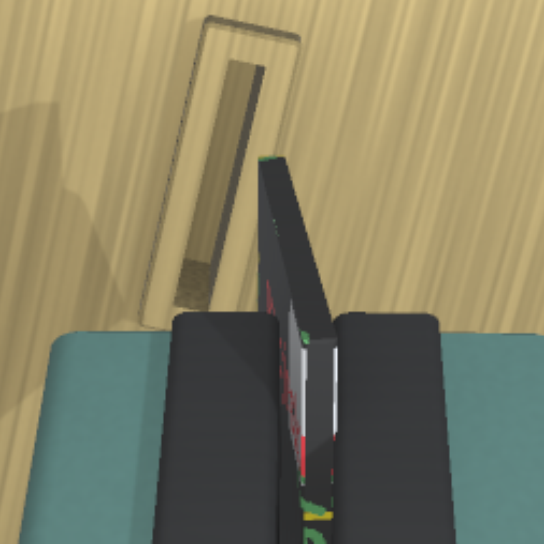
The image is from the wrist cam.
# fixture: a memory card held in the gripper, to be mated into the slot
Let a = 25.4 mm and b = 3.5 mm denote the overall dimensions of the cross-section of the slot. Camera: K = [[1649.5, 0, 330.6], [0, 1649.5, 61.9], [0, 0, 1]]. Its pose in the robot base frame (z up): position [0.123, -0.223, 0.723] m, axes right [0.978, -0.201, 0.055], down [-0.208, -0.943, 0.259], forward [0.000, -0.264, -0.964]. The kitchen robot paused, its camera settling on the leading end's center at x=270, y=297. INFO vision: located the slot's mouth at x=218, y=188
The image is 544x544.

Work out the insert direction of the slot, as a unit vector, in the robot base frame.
[0.00, 0.00, -1.00]
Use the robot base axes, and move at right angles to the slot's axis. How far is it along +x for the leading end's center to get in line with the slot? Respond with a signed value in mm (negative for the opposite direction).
-4
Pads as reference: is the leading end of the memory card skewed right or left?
Left
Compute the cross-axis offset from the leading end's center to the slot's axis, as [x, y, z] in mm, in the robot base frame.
[-4.4, 0.6, 0.0]
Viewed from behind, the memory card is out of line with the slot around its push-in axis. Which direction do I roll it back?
Clockwise
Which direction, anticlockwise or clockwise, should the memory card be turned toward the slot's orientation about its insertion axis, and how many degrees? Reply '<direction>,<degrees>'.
clockwise,12.7
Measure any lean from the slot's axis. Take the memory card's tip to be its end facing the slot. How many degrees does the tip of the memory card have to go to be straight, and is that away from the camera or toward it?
1.9°, away from the camera
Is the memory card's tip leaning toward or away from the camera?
It's leaning toward the camera.
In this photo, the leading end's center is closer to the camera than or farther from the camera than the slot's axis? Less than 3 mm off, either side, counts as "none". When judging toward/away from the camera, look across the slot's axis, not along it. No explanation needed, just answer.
none
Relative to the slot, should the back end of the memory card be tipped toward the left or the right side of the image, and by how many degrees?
Toward the left side, 4.1 degrees
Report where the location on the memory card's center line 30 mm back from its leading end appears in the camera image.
x=314, y=501
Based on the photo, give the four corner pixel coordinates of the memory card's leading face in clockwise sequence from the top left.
x=257, y=155, x=284, y=154, x=282, y=430, x=257, y=432
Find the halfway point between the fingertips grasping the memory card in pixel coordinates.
x=305, y=401
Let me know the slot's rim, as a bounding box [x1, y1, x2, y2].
[172, 58, 266, 313]
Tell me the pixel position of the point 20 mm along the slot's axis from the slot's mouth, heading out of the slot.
x=215, y=267
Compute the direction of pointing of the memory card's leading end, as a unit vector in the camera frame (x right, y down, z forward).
[-0.13, -0.29, 0.95]
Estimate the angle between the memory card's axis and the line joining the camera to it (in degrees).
25.5 deg
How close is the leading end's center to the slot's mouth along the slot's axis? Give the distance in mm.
27 mm
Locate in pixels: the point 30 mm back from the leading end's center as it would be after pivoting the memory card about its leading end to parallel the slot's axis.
x=279, y=488
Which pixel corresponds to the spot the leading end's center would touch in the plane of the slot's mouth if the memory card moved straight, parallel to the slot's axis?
x=264, y=184
